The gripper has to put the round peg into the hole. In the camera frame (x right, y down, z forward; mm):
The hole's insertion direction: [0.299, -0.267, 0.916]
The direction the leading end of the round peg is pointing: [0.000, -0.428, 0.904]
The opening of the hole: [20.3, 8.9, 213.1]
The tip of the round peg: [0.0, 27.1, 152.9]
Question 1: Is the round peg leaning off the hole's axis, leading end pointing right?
no

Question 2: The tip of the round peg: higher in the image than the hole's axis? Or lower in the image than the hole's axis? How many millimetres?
1 mm lower

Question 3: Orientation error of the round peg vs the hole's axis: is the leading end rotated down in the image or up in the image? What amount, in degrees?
9° up

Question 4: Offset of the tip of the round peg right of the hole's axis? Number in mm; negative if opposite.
0
